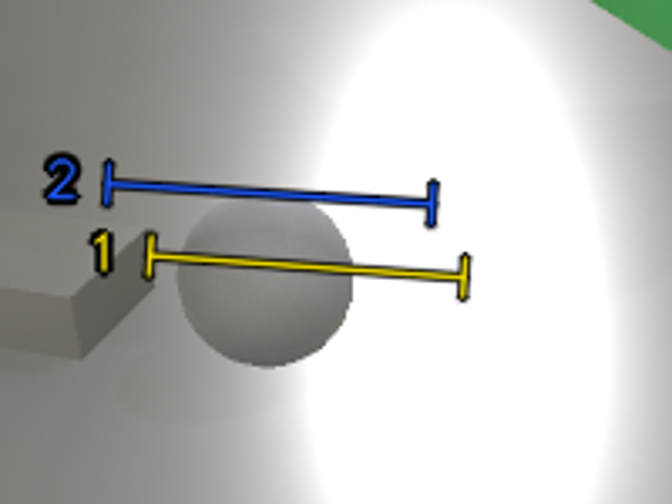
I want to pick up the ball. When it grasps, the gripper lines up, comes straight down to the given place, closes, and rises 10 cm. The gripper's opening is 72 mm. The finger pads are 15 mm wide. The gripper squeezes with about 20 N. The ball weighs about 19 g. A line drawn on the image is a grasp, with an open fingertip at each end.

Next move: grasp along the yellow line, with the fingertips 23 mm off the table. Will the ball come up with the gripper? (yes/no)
yes
